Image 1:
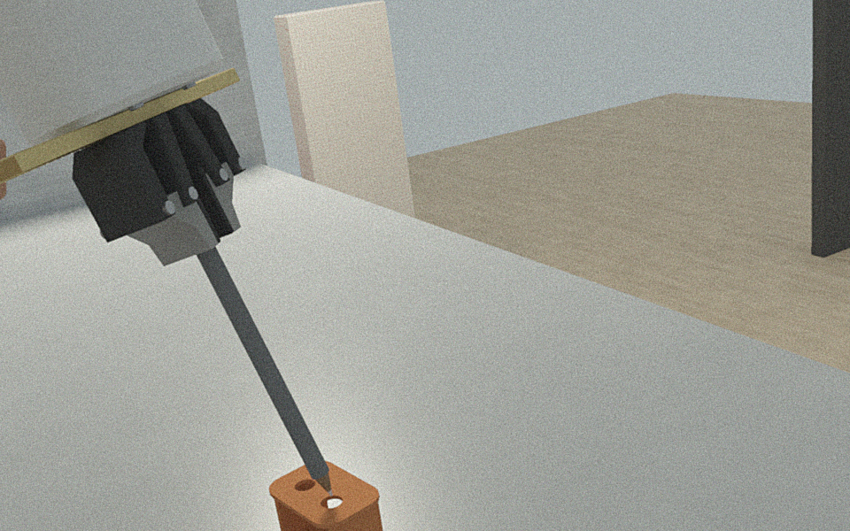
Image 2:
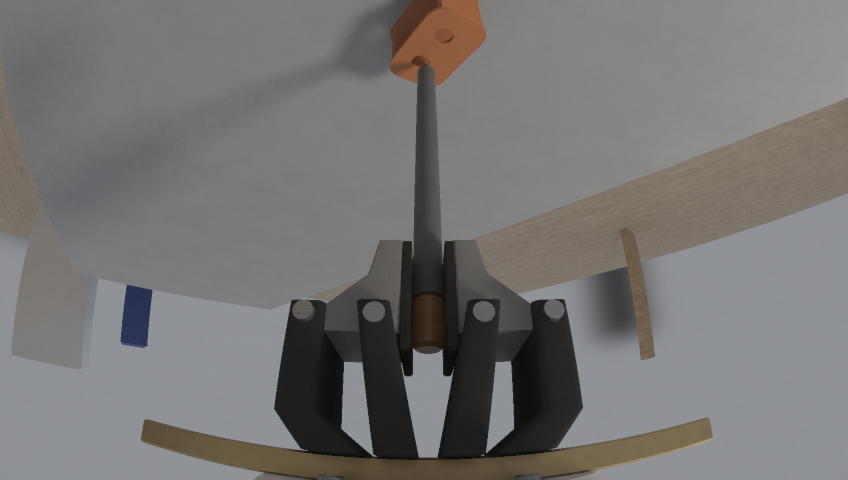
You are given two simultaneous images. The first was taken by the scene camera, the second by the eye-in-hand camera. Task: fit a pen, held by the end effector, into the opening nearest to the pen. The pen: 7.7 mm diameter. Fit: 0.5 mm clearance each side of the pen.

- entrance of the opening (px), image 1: (331, 501)
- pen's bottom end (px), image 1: (331, 495)
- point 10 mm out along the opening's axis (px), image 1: (327, 479)
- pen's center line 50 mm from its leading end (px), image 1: (276, 388)
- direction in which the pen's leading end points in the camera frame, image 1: [0.39, 0.88, 0.25]
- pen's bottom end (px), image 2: (426, 62)
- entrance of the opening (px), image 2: (420, 62)
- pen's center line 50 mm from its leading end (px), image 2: (426, 123)
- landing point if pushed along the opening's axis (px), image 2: (426, 60)
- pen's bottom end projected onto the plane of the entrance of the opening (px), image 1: (332, 497)
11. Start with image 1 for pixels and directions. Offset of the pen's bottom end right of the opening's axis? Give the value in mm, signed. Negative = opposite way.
0.5
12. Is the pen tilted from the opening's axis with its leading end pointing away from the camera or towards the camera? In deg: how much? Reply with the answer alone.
towards, 5 degrees
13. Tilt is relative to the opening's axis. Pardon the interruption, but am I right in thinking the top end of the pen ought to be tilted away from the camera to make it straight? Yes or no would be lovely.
No
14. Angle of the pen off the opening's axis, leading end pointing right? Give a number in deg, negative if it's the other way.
15
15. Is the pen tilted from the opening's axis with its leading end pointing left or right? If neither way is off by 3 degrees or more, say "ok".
right
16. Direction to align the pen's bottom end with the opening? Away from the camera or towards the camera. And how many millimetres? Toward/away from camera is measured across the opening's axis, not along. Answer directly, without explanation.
towards, 2.6 mm
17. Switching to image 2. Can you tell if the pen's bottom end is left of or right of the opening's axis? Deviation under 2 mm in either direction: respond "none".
right
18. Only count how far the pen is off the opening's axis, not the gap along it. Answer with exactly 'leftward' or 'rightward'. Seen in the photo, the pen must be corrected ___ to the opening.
leftward
